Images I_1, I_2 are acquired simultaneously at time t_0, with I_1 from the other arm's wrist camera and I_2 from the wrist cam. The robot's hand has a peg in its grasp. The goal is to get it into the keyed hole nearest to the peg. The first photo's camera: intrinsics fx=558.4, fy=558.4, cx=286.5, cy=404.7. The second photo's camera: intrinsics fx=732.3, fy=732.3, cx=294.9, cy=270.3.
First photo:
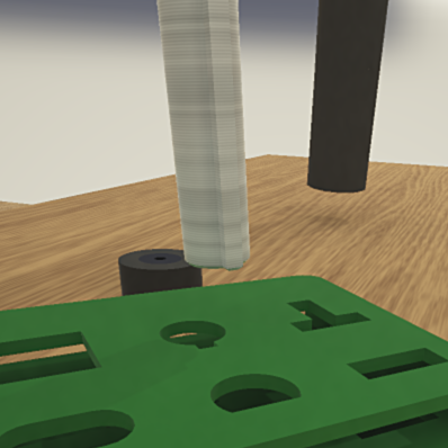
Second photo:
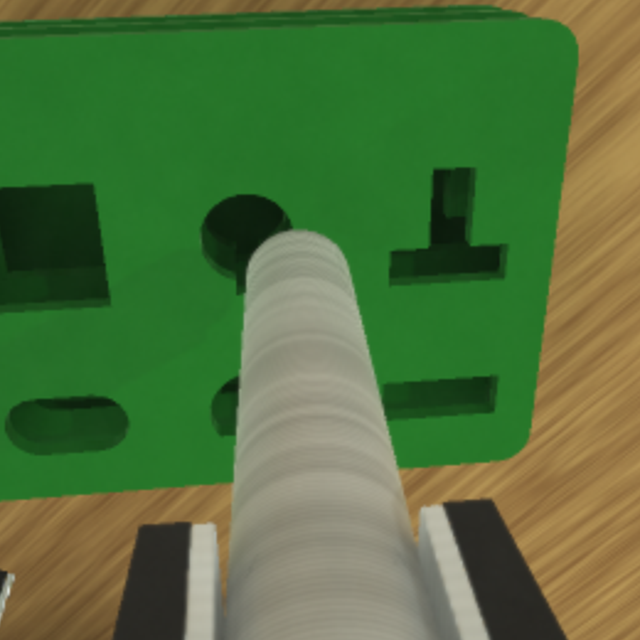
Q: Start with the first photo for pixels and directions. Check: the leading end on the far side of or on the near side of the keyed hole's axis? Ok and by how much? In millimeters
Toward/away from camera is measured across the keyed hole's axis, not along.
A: Far side, 3.3 mm
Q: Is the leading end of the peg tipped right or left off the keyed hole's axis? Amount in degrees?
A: Right, 3°
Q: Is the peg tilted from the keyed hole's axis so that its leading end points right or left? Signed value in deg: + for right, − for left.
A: 3
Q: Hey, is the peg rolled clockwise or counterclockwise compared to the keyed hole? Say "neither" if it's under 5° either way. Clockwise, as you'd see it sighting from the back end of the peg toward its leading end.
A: neither
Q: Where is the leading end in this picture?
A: (217, 260)
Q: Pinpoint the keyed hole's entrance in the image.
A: (192, 332)
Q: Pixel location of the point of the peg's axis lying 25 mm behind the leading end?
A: (210, 162)
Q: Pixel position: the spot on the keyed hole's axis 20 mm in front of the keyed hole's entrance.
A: (189, 262)
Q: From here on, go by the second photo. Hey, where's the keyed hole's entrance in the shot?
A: (247, 238)
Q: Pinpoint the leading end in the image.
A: (297, 275)
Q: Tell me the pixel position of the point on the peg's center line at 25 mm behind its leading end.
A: (304, 347)
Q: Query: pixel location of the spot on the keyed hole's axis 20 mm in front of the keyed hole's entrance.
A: (250, 280)
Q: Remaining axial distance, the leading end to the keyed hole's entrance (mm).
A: 19.7 mm
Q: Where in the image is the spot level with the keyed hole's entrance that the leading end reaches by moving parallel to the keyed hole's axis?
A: (288, 234)
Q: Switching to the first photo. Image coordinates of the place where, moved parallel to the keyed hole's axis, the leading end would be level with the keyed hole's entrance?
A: (219, 327)
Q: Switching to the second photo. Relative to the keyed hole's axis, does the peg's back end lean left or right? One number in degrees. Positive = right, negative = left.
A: -3
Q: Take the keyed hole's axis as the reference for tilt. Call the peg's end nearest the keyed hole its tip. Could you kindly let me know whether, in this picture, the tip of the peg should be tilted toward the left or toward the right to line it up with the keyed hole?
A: The tip should be tilted toward the left.
